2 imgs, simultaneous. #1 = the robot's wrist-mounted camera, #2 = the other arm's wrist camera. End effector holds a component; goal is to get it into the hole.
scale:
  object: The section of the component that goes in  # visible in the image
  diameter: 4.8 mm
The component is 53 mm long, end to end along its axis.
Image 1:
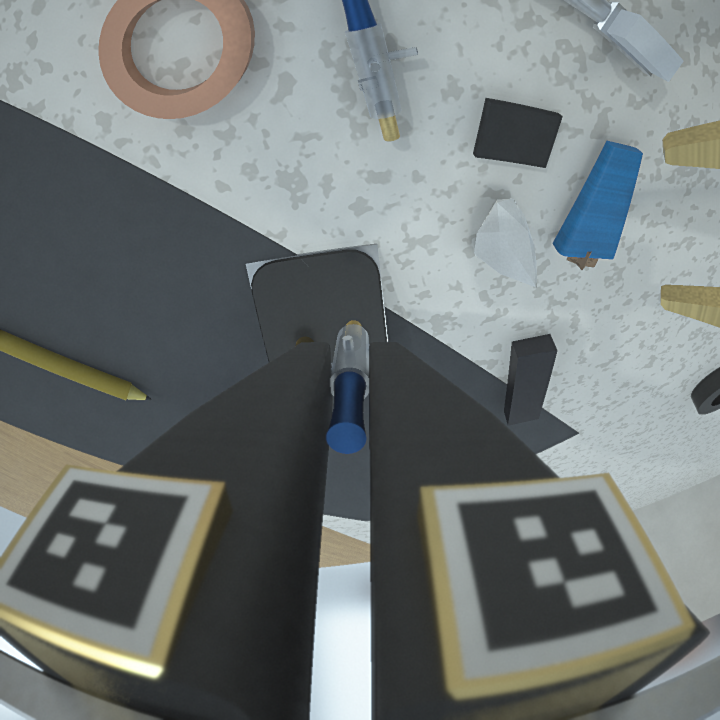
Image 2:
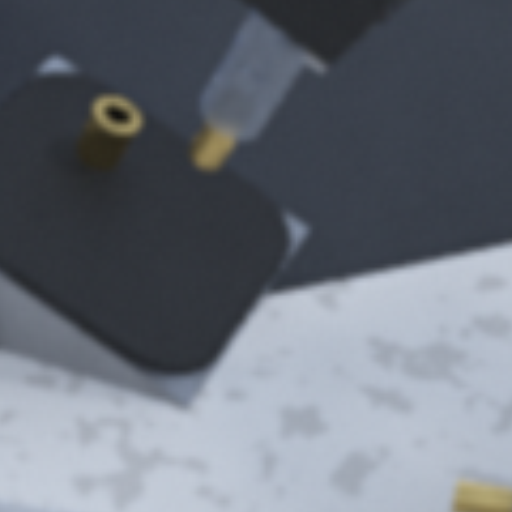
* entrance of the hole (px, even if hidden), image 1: (302, 356)
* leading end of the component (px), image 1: (353, 327)
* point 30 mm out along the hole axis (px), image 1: (292, 401)
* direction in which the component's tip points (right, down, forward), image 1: [0.00, -0.46, 0.89]
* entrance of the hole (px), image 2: (117, 115)
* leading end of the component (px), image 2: (205, 157)
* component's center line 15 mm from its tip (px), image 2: (252, 80)
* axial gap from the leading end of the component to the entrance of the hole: 20.6 mm
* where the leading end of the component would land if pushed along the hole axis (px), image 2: (149, 251)
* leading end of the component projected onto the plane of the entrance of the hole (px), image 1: (353, 304)
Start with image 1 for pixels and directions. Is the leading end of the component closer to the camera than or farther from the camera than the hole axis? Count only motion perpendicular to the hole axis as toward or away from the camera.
closer
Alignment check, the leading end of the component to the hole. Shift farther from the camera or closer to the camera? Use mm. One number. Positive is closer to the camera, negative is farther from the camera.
-22.8
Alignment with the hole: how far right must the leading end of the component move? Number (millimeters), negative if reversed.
-15.2
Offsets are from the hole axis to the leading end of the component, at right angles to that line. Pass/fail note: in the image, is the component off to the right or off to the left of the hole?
Off to the right
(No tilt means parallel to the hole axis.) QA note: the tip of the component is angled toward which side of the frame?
Right
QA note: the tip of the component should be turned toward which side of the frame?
Left
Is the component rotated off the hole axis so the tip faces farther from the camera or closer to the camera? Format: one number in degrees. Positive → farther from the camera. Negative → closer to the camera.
0
